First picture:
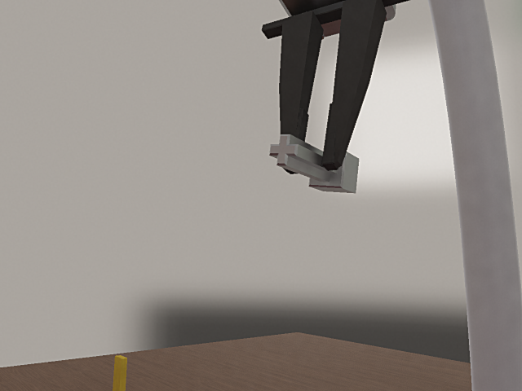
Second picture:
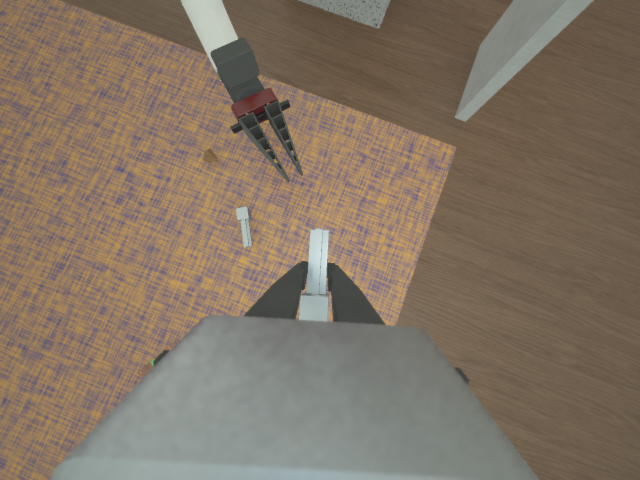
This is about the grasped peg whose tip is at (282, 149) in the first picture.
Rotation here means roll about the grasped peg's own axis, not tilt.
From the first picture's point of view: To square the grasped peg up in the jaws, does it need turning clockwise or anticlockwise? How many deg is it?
6.9 degrees anticlockwise

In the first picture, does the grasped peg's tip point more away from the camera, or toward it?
Toward

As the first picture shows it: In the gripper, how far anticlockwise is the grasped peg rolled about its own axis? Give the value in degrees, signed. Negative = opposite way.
-6.9

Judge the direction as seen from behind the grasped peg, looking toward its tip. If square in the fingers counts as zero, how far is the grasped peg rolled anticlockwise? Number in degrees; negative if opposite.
+6.9
